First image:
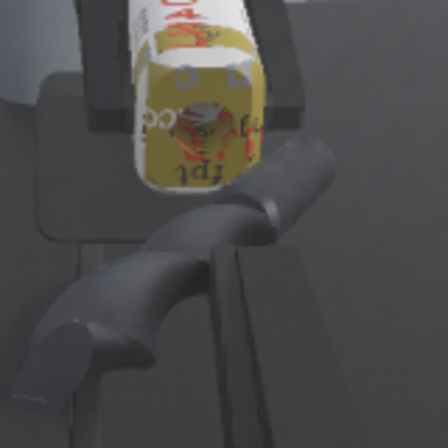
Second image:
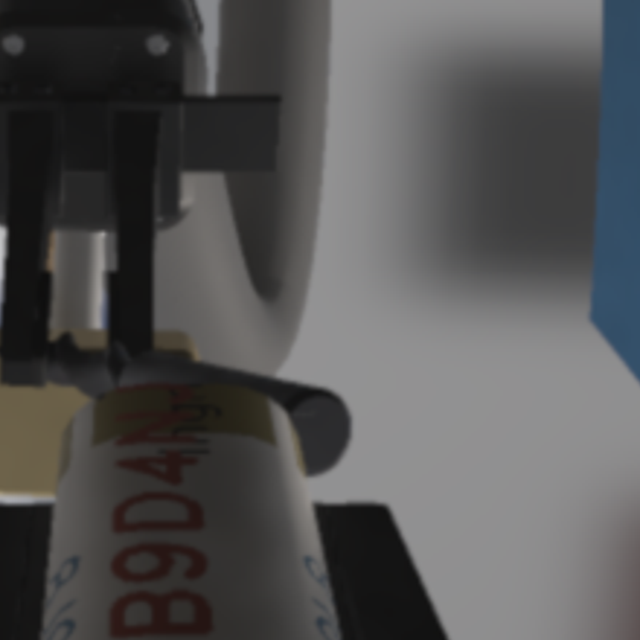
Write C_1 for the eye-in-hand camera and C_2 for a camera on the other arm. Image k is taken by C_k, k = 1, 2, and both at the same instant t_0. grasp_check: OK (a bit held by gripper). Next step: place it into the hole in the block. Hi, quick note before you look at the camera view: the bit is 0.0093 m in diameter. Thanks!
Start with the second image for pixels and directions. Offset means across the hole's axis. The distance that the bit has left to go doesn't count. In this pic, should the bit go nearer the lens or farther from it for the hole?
Nearer
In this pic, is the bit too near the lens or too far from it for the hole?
Too far
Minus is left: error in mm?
13.6 mm
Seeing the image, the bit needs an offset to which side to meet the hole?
The left
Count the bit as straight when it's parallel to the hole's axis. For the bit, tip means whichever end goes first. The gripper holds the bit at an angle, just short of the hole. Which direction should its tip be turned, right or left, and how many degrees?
Left, 24.5 degrees
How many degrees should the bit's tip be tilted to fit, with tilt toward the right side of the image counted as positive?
-24.5°
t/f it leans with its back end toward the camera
false
